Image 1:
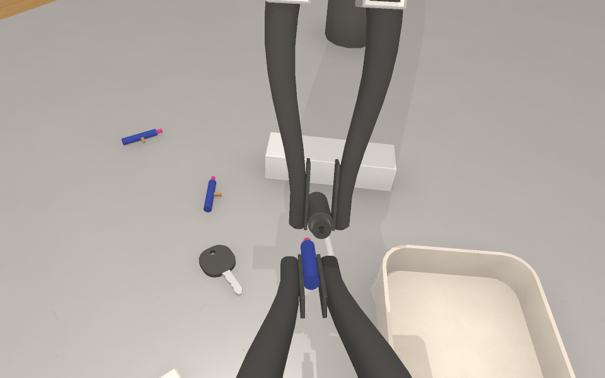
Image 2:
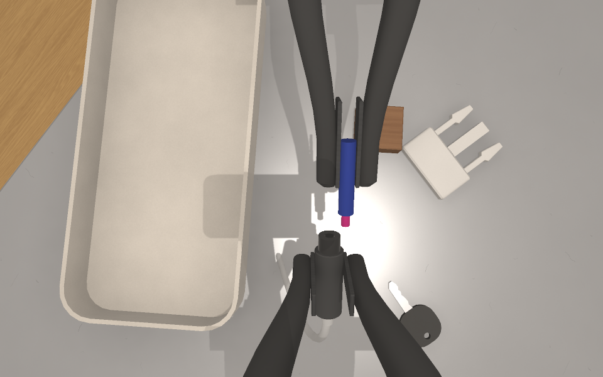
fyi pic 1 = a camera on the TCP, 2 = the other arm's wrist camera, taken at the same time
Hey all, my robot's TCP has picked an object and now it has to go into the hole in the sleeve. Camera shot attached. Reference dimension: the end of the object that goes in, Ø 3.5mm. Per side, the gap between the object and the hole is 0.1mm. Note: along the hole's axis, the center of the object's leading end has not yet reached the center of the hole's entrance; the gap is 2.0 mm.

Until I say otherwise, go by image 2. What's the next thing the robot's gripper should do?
Move the object 6.2 mm left and 5.1 mm closer to the camera. Then guide it straight in.

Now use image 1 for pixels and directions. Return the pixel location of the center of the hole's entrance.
[321, 230]

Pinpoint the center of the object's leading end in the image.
[307, 240]

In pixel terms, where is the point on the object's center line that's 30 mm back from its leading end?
[310, 275]

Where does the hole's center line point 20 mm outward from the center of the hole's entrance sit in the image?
[325, 249]

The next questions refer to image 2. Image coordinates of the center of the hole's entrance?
[329, 235]

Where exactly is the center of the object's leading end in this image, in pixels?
[345, 225]

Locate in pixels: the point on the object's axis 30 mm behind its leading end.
[347, 154]

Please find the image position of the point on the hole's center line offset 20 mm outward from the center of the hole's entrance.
[330, 188]

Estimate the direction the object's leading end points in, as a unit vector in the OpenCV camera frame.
[0.00, 0.94, 0.35]

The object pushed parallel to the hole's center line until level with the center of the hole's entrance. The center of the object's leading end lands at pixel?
[345, 230]

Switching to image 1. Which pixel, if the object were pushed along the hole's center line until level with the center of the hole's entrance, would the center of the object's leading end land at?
[306, 238]
